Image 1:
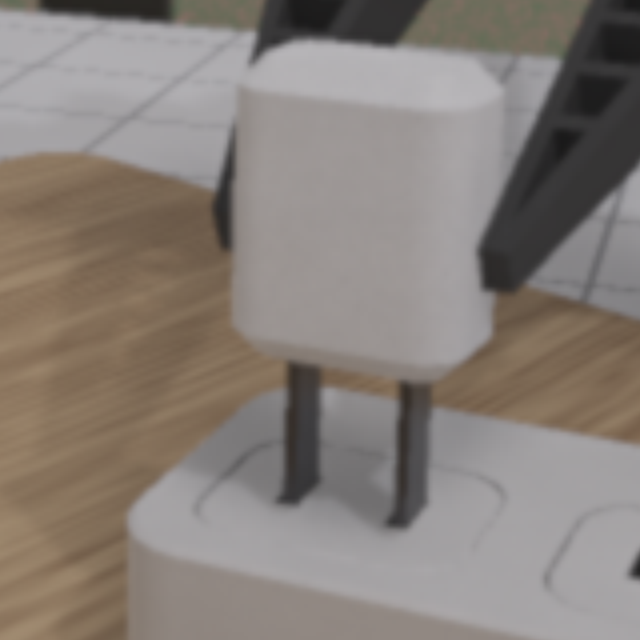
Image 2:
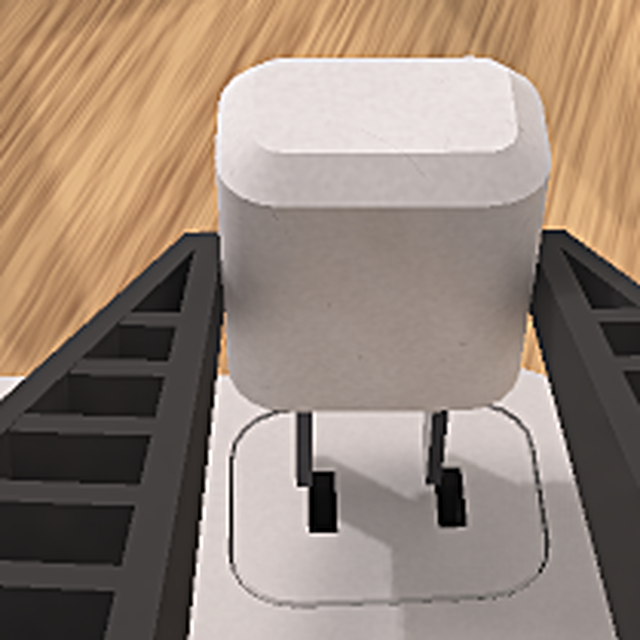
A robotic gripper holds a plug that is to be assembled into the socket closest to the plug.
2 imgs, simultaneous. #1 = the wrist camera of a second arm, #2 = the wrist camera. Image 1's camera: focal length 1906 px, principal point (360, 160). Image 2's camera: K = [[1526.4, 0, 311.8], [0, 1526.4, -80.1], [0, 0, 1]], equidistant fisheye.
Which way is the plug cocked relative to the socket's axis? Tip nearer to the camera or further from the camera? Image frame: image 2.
Further
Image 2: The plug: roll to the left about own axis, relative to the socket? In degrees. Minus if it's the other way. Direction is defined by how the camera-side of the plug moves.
1
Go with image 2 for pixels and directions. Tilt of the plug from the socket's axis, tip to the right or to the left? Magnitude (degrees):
1° left
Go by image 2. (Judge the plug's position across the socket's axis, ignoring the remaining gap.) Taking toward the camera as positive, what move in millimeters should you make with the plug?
3 mm
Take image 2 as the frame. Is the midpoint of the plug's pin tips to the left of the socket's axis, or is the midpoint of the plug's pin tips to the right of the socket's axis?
Left
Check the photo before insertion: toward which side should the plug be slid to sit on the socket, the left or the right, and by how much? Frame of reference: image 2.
The right, 2 mm
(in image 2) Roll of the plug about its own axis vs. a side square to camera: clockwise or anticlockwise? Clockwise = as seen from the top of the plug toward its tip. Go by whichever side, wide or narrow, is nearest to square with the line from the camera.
Anticlockwise
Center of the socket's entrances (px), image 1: (351, 501)
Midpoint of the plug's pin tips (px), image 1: (354, 504)
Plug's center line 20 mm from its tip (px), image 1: (361, 327)
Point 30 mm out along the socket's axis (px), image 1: (361, 243)
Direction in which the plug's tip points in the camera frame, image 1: [-0.04, 0.97, 0.24]
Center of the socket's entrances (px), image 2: (386, 499)
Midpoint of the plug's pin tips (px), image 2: (367, 462)
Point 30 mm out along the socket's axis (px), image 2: (391, 295)
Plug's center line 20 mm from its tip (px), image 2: (373, 338)
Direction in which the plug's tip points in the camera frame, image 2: [0.00, 0.82, 0.58]
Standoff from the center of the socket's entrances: 2 mm
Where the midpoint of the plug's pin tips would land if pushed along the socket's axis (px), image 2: (367, 472)
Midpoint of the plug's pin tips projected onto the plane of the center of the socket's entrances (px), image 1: (354, 518)
